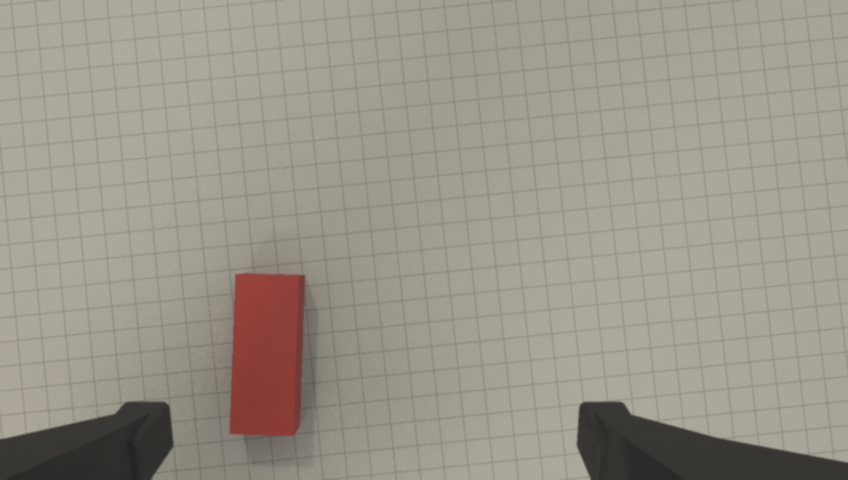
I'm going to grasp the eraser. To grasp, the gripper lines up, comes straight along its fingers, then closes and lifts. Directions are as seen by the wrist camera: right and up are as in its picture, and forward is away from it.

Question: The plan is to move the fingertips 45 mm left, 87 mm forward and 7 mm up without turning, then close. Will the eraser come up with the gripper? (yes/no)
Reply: yes

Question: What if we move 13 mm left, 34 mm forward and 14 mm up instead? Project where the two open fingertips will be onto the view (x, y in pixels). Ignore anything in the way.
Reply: (173, 329) and (492, 329)

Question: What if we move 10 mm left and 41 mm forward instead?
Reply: (195, 379) and (501, 379)
